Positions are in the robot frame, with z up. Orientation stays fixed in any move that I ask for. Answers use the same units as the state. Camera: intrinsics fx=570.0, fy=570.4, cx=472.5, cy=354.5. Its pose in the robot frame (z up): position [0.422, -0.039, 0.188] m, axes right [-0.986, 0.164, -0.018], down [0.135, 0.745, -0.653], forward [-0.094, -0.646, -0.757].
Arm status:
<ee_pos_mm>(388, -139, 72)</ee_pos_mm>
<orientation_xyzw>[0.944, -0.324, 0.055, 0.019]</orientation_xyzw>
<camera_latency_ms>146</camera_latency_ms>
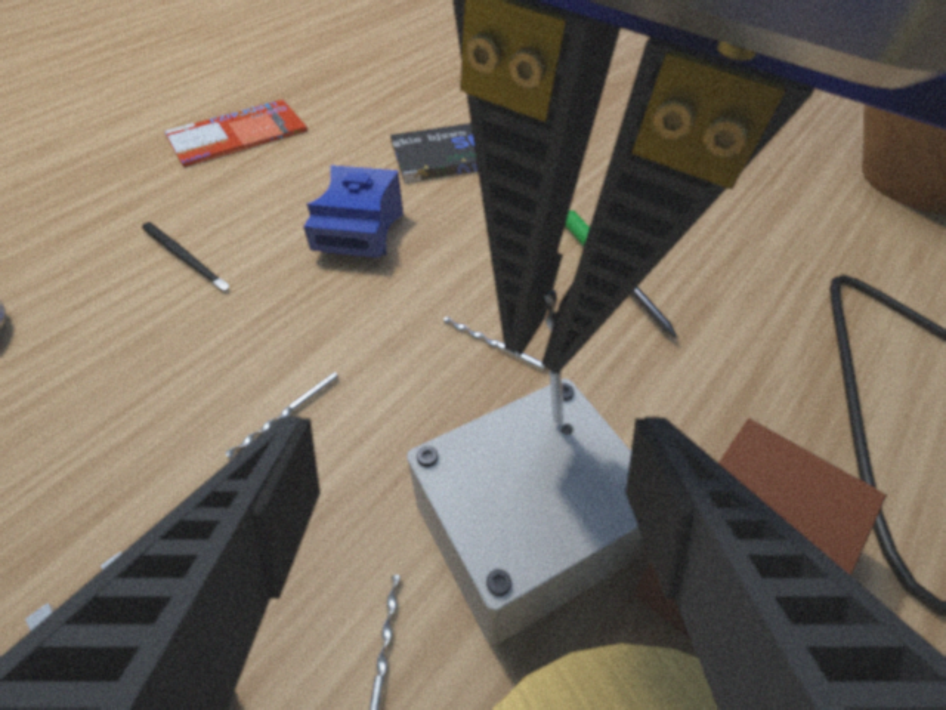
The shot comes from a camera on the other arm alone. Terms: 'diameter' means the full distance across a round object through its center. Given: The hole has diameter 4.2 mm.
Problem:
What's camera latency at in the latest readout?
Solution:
146 ms

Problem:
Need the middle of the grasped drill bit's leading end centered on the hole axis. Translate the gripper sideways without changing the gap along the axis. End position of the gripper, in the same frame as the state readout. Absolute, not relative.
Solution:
(385, -137, 72)

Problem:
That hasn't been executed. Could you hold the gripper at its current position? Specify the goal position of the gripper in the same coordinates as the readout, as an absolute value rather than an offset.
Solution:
(388, -139, 72)
